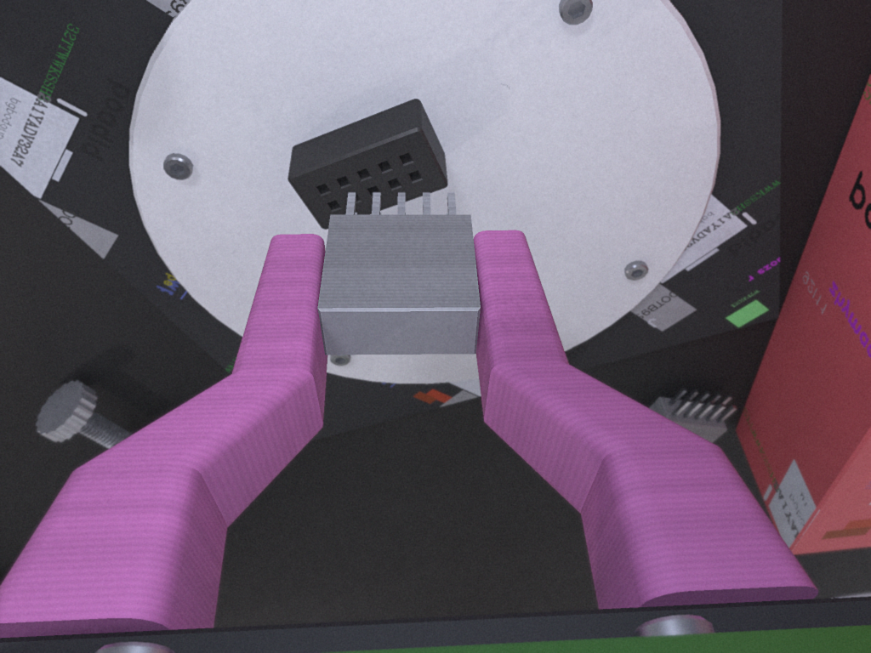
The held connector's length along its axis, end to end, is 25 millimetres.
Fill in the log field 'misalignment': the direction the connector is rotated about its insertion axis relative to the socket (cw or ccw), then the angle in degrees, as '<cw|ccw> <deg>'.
cw 23

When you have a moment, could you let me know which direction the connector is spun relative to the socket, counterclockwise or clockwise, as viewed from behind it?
Clockwise

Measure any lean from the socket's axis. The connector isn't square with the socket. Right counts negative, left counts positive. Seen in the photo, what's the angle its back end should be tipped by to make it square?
-2°

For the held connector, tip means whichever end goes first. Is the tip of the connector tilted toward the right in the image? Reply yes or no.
yes

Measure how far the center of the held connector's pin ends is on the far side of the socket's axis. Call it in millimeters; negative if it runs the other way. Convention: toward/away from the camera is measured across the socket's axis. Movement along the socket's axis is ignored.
-2.4

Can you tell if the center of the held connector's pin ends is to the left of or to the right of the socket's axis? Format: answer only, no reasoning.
Right

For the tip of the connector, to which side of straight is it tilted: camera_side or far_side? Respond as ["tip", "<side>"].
["tip", "far_side"]

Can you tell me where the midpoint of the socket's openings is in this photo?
(368, 183)

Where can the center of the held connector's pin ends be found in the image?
(401, 205)

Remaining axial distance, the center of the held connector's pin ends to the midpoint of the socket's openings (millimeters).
8.2 mm

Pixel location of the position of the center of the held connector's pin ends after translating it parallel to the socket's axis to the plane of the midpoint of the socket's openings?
(400, 170)
